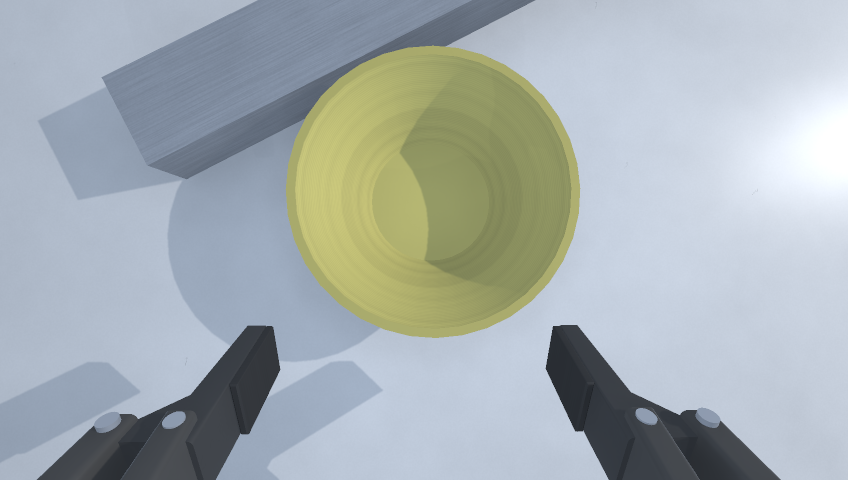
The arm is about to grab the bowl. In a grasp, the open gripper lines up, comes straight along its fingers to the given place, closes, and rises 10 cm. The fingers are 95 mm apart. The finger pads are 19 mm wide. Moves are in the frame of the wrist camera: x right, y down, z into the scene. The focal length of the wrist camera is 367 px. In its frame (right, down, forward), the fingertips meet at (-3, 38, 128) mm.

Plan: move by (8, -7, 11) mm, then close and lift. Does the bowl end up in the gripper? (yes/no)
no

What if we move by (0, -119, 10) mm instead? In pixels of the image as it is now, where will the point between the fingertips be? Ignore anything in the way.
(415, 25)

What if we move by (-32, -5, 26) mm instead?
(341, 317)
